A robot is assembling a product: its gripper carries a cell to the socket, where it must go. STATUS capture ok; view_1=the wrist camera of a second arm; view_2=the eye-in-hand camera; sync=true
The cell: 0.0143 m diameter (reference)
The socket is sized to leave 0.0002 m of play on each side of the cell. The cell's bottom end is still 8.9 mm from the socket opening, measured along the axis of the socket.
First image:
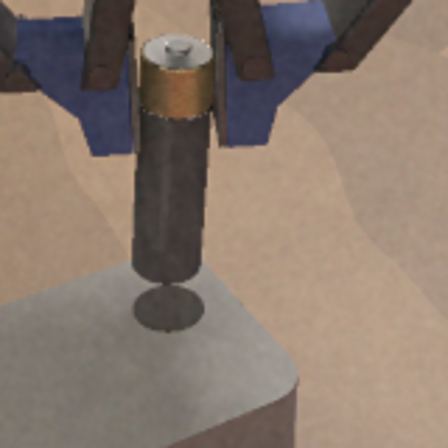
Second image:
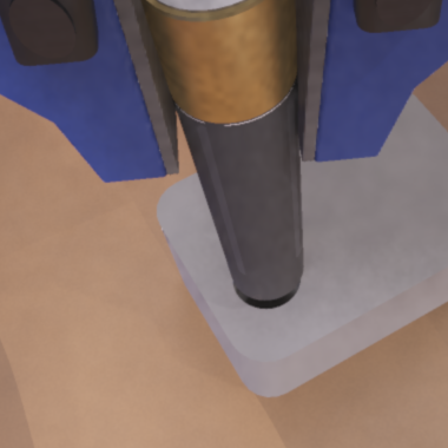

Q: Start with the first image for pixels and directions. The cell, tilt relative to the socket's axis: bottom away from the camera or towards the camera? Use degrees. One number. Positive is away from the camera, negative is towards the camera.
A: -0.4
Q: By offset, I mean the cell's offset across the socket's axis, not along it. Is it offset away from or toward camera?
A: Away
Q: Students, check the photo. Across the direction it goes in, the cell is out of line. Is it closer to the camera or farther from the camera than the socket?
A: Farther
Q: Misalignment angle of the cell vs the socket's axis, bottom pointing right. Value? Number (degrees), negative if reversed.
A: -3.5
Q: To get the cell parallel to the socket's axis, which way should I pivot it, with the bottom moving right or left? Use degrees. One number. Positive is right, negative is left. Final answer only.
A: +3.5
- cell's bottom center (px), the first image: (166, 264)
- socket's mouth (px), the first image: (168, 308)
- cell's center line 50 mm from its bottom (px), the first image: (177, 51)
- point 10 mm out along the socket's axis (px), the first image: (167, 269)
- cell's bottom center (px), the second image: (267, 268)
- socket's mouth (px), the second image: (266, 278)
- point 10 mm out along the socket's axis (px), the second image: (264, 251)
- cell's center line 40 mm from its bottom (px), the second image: (231, 68)
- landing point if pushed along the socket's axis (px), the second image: (268, 291)
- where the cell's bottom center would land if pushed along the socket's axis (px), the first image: (166, 298)
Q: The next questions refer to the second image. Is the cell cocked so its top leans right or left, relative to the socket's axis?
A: left
